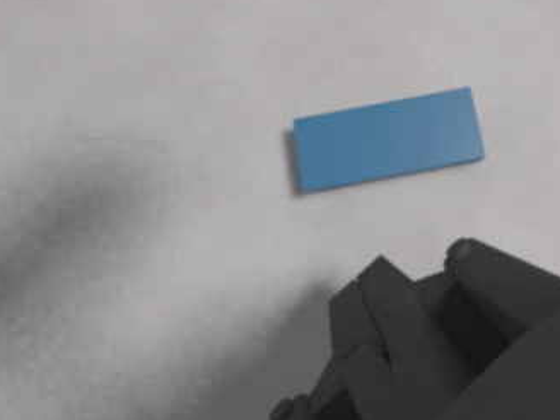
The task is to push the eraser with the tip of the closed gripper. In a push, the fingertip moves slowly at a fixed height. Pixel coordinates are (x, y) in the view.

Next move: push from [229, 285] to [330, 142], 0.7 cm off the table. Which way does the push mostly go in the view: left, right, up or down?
up

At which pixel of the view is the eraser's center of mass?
[388, 141]

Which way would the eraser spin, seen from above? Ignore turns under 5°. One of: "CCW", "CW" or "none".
CW
